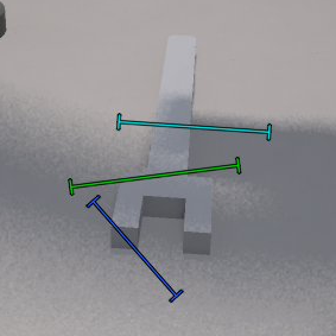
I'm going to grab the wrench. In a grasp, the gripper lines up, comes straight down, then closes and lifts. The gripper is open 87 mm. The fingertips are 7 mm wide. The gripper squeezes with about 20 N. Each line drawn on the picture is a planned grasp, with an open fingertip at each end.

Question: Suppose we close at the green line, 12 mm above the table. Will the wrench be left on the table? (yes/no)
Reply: yes
